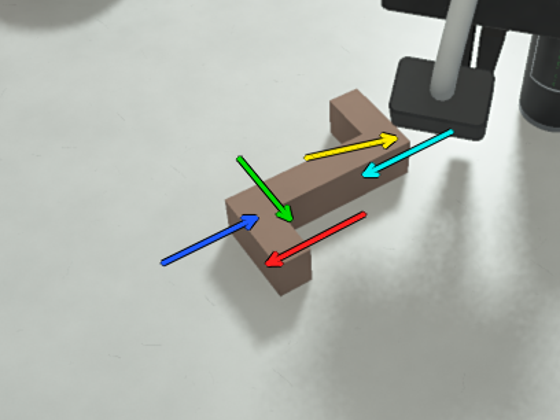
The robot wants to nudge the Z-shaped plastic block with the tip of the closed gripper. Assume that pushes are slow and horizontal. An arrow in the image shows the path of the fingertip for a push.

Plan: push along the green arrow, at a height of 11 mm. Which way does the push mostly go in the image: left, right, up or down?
down

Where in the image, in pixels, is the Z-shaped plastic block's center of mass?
(321, 185)

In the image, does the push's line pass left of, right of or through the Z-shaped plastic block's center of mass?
Left of it

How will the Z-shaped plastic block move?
It slides, and turns counterclockwise by about 25° (seen from above).
